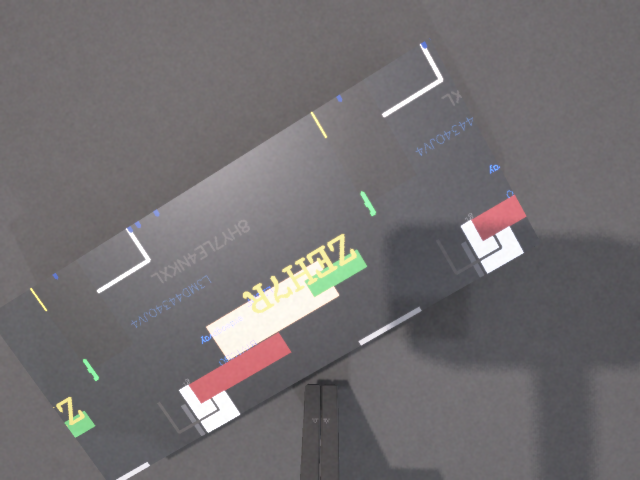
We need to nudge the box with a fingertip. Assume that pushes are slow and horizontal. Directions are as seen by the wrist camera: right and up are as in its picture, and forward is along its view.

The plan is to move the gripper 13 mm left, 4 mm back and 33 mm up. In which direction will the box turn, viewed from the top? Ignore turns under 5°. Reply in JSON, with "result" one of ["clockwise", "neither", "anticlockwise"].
{"result": "neither"}
